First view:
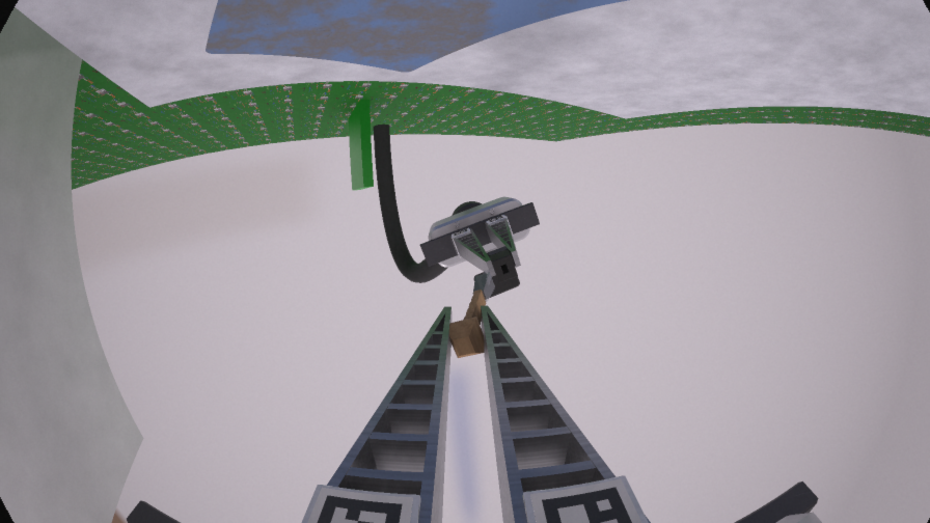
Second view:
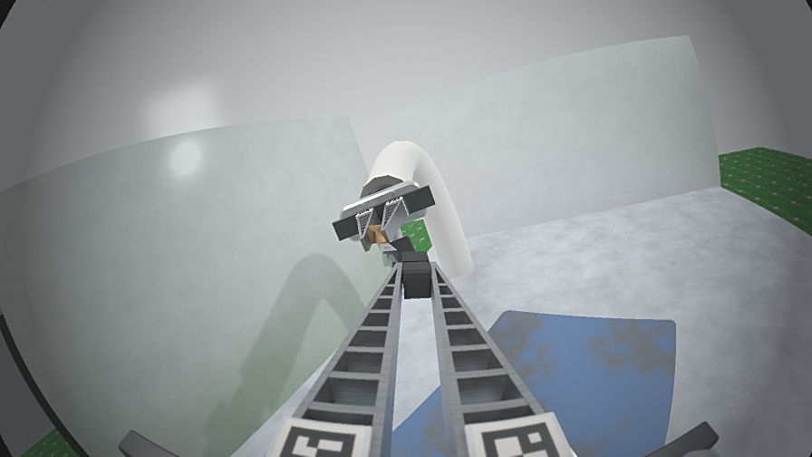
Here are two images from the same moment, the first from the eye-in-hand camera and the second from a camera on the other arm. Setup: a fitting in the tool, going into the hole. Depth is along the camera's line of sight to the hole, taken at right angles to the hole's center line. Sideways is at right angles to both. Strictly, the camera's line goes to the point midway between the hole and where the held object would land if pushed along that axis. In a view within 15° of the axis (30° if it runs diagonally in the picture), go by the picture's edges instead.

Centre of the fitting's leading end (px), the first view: x=488, y=273
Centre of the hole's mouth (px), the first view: x=504, y=269
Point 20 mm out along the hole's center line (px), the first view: x=510, y=280
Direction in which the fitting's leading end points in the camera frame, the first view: [0.16, -0.31, 0.94]
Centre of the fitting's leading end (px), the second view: x=394, y=266
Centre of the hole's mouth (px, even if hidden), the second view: x=414, y=264
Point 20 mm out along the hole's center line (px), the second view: x=412, y=251
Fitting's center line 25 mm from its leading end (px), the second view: x=386, y=251
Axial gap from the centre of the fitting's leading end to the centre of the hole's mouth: 4 mm
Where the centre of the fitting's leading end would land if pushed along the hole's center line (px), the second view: x=394, y=268
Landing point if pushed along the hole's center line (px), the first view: x=487, y=271
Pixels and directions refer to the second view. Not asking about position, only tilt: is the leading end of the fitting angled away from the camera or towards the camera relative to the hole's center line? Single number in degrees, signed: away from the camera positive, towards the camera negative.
-1
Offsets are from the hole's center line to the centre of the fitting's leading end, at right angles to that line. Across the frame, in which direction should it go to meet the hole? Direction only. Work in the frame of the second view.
right
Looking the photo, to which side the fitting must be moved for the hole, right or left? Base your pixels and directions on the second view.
Right
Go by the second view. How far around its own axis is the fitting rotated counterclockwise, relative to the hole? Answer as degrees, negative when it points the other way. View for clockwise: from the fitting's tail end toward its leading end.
-1
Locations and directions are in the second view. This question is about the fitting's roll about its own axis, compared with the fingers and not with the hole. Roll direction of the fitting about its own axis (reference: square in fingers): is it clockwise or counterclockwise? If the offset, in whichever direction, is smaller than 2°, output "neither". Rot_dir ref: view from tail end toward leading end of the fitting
Counterclockwise
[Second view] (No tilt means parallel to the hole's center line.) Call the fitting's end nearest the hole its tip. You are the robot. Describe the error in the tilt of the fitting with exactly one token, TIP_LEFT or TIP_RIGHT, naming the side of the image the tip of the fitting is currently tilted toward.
TIP_RIGHT
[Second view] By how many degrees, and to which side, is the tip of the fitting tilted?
11° to the right
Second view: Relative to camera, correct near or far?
Near
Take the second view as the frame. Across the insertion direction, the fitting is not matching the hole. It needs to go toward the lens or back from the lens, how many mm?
Toward the lens, 2 mm.
